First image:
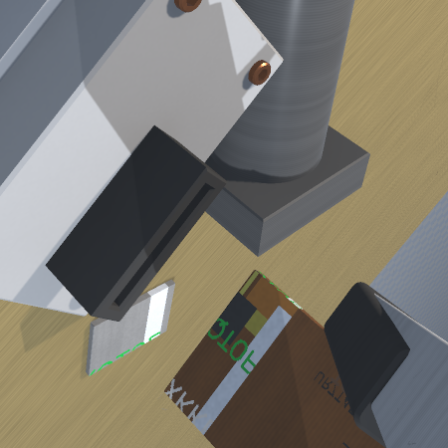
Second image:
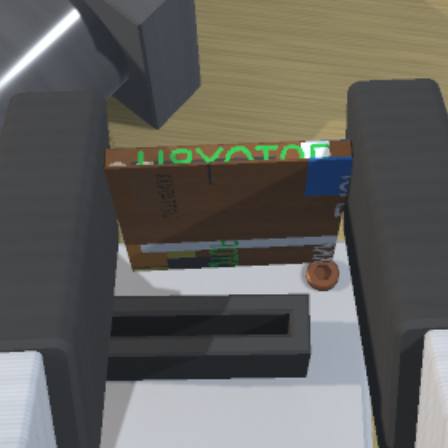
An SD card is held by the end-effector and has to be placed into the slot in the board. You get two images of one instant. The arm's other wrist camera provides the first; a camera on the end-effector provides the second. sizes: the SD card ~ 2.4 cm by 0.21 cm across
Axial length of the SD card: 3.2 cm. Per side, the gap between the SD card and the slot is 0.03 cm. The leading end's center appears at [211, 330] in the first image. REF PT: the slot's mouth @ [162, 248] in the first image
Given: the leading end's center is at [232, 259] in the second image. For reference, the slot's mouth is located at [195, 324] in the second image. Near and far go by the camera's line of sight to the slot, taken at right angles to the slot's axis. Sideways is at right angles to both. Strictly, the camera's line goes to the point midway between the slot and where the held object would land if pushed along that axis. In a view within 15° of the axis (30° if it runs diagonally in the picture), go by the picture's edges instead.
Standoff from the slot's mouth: 14 mm
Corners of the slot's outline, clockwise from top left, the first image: [205, 186], [212, 190], [121, 308], [111, 306]
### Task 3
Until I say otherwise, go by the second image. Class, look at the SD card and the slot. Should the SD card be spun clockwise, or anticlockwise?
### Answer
clockwise
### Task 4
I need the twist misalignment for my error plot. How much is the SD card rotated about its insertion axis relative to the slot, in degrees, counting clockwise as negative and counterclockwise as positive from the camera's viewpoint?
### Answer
2°
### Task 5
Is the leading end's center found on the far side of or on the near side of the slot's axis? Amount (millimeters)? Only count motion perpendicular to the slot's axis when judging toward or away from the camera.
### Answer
Far side, 4 mm
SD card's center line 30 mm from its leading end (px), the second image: [229, 161]
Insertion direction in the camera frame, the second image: [-0.06, 0.46, 0.89]
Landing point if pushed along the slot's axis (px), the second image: [234, 293]
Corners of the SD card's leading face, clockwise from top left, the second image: [132, 255], [331, 246], [332, 262], [132, 272]
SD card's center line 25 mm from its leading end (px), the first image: [328, 444]
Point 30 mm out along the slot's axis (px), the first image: [293, 371]
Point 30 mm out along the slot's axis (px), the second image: [184, 248]
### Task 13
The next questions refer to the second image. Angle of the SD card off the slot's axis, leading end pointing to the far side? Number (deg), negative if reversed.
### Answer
0
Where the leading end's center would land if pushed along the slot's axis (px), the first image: [156, 276]
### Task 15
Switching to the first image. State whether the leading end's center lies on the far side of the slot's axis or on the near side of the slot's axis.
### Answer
Far side
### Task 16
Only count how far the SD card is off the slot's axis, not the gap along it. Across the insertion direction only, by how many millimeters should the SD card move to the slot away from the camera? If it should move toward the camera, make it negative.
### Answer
-5 mm
